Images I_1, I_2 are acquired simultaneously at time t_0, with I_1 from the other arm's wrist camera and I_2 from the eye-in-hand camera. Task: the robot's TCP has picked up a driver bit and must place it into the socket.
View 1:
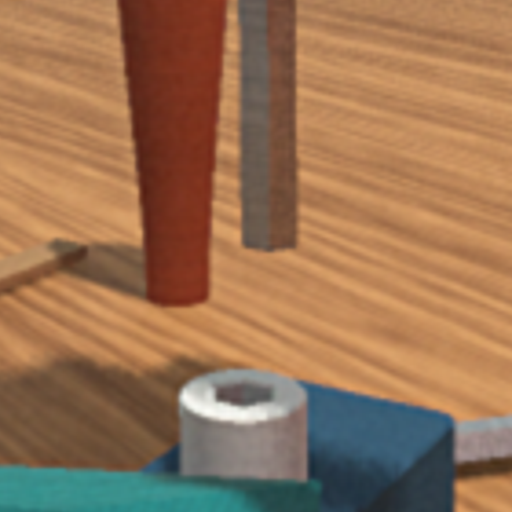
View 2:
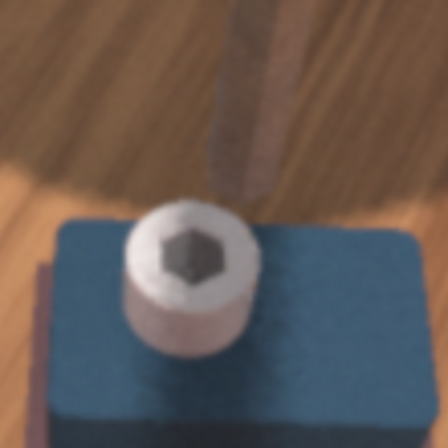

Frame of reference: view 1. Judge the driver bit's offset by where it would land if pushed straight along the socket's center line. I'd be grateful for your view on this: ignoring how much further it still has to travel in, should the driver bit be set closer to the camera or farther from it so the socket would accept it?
closer
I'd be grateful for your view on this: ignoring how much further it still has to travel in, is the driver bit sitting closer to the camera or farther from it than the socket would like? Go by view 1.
farther
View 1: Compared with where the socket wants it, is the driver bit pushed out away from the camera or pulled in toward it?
Pushed out
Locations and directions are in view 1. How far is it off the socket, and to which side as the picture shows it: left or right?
4 mm to the right
